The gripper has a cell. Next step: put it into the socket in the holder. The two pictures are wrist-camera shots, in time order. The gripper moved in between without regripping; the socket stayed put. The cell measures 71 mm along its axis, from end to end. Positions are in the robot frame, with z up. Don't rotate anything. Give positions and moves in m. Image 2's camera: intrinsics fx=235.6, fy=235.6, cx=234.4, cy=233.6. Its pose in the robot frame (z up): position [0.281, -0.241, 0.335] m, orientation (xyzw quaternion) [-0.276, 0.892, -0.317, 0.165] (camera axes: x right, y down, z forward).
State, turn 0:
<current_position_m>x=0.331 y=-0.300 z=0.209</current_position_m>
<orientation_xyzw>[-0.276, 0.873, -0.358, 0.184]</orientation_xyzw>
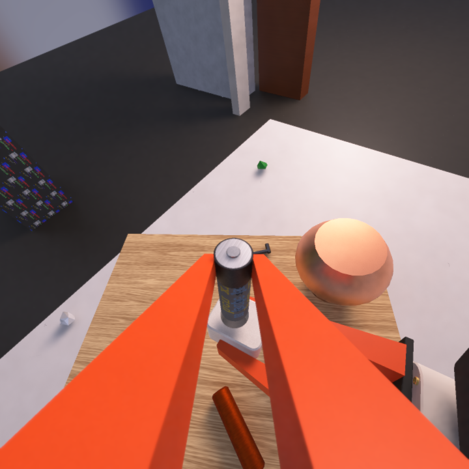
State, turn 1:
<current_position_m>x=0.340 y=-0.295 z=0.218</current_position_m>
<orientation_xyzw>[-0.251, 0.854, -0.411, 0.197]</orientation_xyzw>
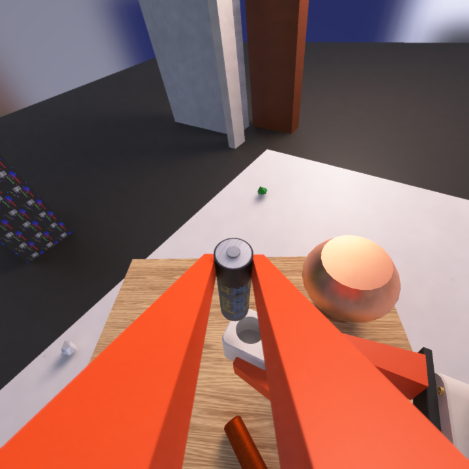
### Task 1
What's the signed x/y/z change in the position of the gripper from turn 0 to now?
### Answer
x=0.009 y=0.005 z=0.009

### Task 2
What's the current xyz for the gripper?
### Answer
x=0.340 y=-0.295 z=0.218
